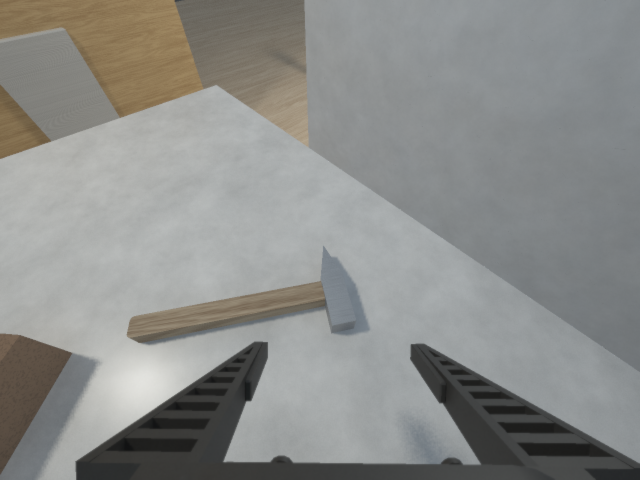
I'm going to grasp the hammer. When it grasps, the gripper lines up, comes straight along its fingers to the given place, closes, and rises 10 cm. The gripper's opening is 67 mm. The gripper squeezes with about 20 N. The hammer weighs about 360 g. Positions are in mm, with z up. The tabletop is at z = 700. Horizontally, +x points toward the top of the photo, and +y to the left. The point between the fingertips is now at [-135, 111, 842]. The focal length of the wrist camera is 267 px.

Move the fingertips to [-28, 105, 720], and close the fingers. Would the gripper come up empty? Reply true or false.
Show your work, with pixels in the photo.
Open fingertips: [301, 275] and [363, 276]
Their height above the table: 20 mm
Way in: clear.
The fingers overlap it by 8 mm from their tips.
Width at the pads: 24 mm
Once gripped, the pads press on it about 10° from head-on.
Weight: about 360 g
Center of mass: [322, 295]
The pads can hold that.
Answer: false
